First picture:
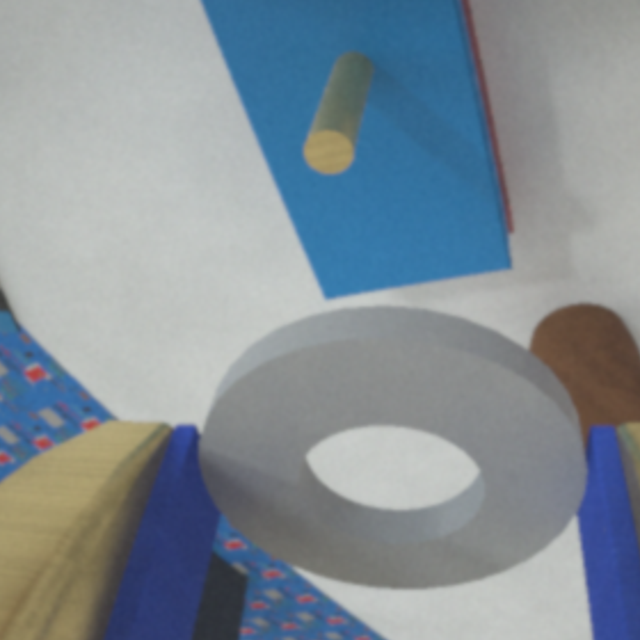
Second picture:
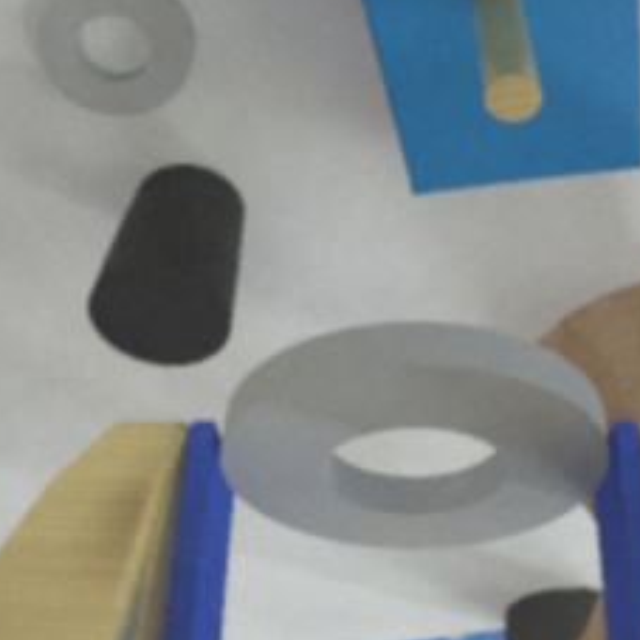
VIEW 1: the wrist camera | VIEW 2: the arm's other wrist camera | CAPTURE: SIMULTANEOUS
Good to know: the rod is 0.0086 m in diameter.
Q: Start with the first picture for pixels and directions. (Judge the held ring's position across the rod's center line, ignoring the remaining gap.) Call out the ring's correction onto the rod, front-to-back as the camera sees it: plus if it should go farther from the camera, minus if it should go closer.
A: +3.6 mm
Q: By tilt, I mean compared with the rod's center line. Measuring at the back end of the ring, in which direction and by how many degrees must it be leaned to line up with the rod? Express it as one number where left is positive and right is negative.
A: -1.9°
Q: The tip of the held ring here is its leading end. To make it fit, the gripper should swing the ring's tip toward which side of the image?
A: Left
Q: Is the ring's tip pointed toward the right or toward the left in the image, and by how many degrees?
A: Toward the right, 1.9°
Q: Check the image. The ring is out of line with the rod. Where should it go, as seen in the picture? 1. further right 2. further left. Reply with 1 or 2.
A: 2
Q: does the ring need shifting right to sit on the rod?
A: no
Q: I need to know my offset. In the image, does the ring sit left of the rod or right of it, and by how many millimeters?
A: Right of it, 14.4 mm
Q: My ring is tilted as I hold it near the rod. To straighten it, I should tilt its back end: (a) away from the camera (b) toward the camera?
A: a
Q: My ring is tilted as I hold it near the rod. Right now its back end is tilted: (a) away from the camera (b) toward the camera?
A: b
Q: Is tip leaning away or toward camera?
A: away
